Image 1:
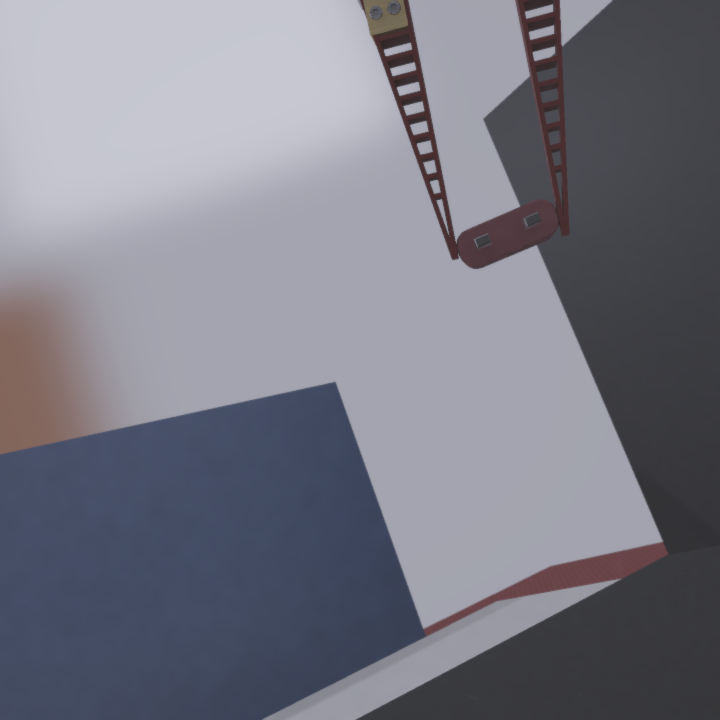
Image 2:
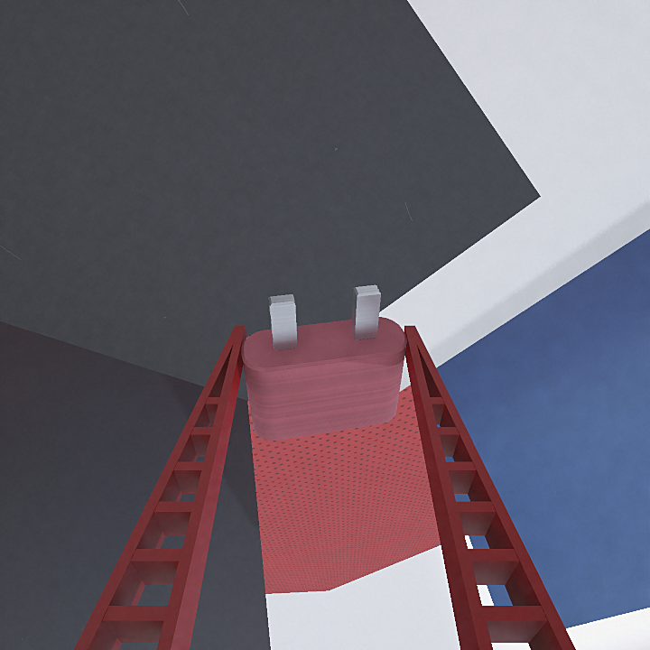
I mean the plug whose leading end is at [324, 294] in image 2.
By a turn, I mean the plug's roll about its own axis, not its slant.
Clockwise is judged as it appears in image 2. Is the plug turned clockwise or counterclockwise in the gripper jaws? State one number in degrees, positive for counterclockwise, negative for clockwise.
11

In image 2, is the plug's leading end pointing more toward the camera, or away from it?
Toward
